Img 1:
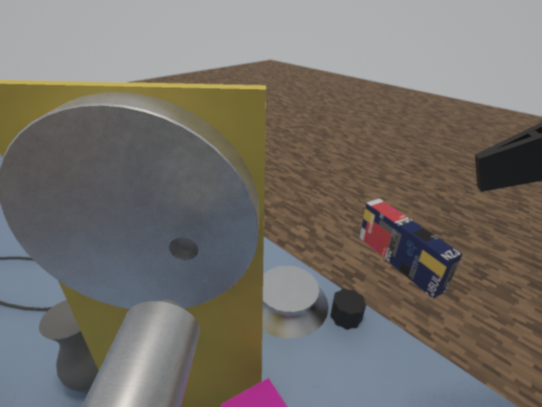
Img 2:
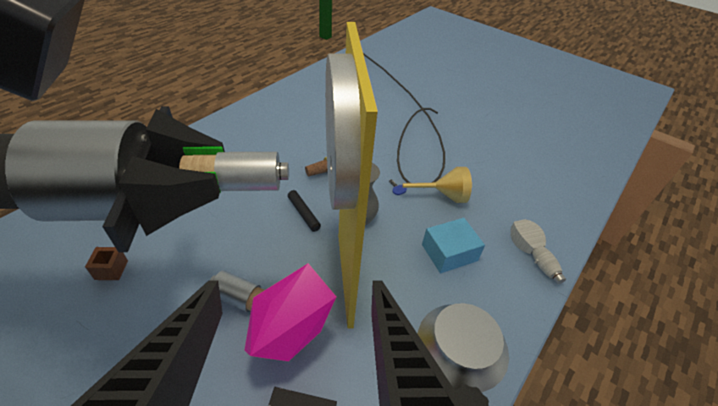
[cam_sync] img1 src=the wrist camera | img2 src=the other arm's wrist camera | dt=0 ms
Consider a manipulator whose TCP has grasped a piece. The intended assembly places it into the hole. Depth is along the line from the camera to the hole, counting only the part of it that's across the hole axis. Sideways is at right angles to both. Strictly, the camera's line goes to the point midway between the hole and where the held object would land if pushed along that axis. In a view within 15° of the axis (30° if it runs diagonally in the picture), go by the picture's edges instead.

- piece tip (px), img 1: [168, 310]
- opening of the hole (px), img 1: [183, 249]
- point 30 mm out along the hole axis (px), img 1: [165, 305]
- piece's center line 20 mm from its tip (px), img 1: [149, 362]
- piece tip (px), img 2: [288, 171]
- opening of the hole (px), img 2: [331, 164]
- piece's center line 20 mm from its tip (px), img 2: [257, 171]
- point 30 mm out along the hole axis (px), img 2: [285, 165]
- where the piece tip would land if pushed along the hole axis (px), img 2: [331, 169]
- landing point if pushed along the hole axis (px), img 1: [185, 257]
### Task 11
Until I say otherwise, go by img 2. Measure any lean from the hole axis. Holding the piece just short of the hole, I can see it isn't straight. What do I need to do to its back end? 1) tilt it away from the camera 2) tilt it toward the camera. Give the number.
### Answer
2
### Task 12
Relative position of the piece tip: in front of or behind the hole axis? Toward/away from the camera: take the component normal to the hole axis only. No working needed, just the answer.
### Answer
behind
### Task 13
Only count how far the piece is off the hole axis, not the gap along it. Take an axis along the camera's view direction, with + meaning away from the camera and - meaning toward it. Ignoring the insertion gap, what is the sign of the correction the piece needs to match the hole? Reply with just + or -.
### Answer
-
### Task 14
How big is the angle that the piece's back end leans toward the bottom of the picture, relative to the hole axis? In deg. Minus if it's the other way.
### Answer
-1.2
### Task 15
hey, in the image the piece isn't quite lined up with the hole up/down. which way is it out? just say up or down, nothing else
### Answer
down
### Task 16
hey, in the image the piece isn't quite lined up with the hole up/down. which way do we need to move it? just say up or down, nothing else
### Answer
up
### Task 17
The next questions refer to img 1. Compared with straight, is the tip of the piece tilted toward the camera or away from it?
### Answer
The tip is tilted 1.7° toward the camera.
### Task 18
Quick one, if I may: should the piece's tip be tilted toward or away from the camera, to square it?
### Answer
Away
